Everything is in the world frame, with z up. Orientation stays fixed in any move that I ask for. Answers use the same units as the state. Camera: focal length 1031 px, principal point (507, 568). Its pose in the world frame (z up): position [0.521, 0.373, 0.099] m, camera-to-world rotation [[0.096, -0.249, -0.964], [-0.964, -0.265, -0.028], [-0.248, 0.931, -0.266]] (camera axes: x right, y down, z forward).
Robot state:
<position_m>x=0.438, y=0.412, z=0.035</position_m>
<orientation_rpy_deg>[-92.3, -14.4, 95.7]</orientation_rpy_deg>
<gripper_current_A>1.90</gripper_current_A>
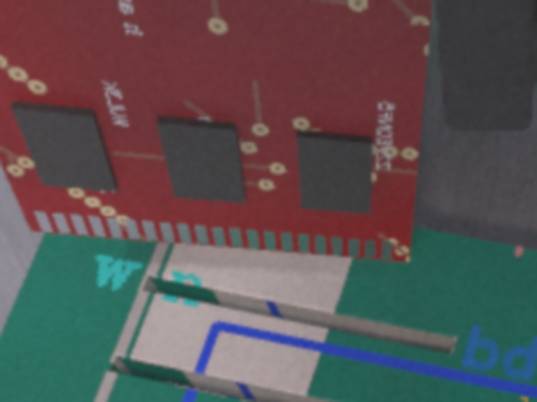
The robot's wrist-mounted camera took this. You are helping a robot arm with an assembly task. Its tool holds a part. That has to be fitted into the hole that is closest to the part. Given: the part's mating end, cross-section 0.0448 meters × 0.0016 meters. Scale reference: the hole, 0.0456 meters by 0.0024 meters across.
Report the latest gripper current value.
1.90 A

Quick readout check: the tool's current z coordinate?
0.035 m
